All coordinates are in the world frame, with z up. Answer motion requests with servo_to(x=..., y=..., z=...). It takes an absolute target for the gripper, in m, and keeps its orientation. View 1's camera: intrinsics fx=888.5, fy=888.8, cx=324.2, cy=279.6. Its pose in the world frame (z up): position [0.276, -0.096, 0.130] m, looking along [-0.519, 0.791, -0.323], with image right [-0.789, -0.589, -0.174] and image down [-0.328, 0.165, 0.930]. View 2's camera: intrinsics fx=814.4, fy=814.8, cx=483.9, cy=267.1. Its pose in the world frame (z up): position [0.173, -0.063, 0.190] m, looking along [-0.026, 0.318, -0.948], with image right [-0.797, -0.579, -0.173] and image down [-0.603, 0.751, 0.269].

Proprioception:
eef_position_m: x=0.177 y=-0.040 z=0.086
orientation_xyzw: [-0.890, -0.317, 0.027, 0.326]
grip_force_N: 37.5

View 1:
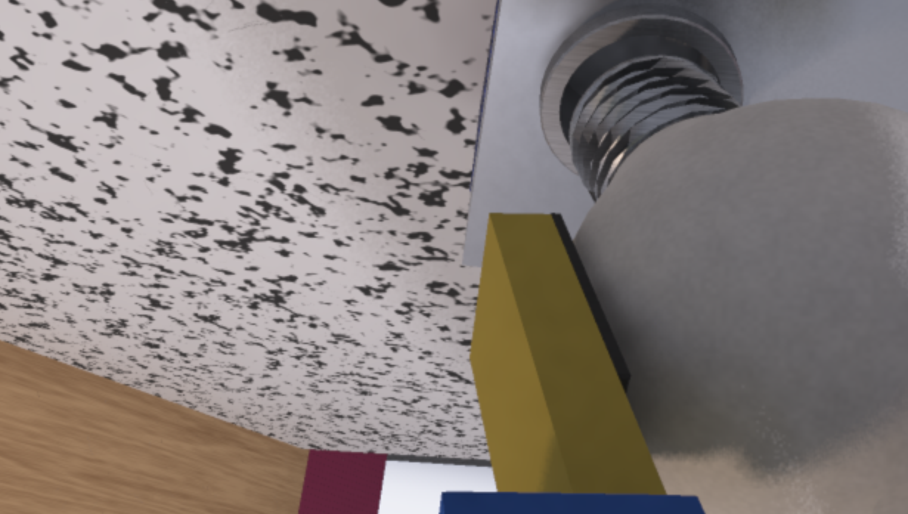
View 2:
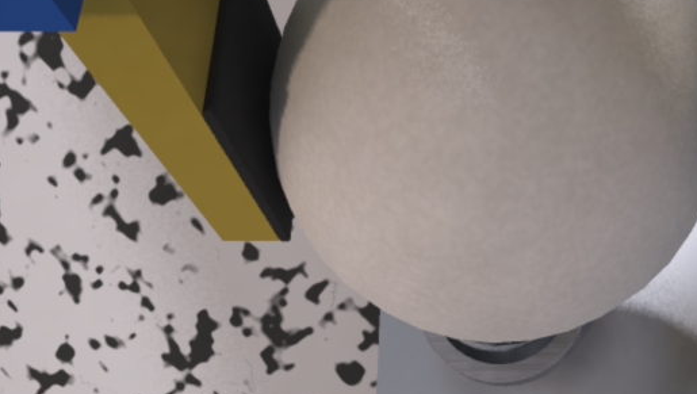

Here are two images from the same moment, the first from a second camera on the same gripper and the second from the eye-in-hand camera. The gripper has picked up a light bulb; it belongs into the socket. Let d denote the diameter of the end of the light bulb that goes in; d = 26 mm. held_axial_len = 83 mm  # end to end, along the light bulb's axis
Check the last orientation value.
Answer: [-0.890, -0.317, 0.027, 0.326]

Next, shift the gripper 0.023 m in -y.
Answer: servo_to(x=0.177, y=-0.063, z=0.086)

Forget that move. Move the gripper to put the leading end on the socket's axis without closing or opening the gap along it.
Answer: servo_to(x=0.177, y=-0.040, z=0.086)
